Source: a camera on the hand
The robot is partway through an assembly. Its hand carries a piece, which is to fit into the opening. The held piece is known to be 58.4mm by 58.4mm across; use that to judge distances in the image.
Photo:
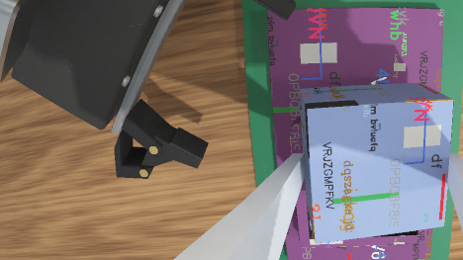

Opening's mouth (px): (363, 188)
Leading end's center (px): (362, 144)
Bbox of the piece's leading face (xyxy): [299, 82, 421, 203]
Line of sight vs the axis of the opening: 25 degrees
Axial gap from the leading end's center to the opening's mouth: 5.2 mm
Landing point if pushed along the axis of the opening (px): (362, 140)
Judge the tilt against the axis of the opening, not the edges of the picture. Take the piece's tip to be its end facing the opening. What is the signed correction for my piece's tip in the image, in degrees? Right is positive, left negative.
9°
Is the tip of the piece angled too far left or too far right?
Too far left
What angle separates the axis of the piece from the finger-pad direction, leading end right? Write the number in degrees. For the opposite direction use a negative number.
-14
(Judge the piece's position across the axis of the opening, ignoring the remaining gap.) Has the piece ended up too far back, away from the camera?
No
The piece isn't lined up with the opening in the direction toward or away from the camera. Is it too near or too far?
Too near
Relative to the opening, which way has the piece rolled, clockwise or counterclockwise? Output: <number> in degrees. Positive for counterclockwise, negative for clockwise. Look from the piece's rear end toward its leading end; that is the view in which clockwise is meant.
0
